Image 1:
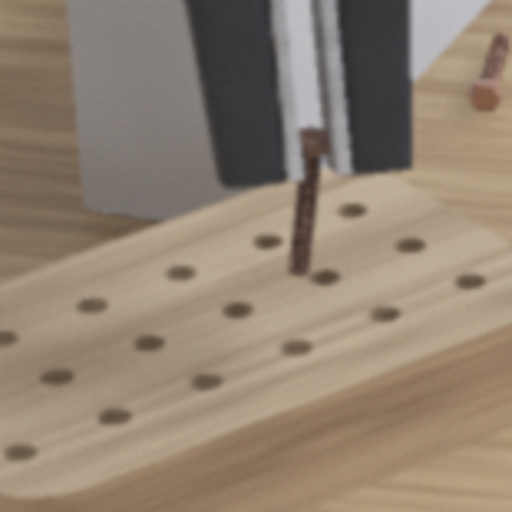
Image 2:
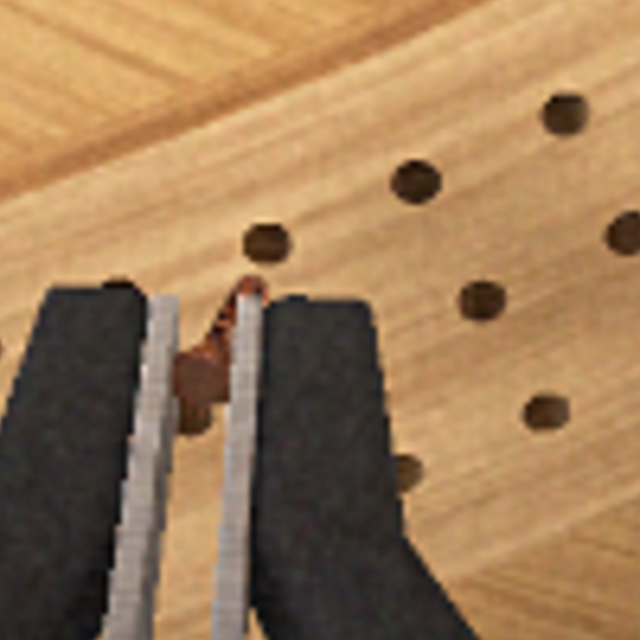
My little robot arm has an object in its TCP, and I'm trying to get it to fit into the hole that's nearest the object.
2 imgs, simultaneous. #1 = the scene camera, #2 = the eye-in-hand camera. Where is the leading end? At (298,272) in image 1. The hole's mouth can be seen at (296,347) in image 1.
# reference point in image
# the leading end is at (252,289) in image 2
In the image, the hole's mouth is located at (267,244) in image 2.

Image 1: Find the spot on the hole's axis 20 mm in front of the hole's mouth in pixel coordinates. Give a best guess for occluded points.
(288,213)

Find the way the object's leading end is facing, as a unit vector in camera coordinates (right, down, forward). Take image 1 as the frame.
[-0.12, 0.84, 0.52]

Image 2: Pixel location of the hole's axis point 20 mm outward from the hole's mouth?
(259,330)

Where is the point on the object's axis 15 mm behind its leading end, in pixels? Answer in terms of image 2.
(215,357)

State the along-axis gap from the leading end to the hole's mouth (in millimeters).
11.2

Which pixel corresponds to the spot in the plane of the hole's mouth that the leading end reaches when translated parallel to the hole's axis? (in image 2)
(257,243)

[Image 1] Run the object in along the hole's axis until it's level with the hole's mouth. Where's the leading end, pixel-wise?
(302,347)

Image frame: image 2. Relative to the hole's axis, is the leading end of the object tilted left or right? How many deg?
8° right

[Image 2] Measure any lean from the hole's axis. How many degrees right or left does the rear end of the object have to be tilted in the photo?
8° right.
